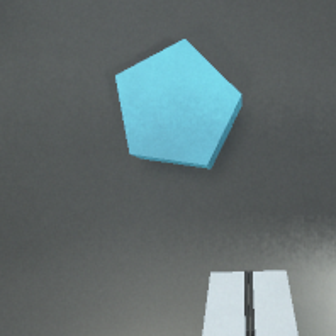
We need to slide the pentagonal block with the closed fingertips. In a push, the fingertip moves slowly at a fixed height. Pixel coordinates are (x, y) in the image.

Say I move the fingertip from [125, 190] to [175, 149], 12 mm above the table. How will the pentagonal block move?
It slides, and turns counterclockwise by about 10° (seen from above).

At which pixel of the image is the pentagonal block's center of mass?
[179, 110]

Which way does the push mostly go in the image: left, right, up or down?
right
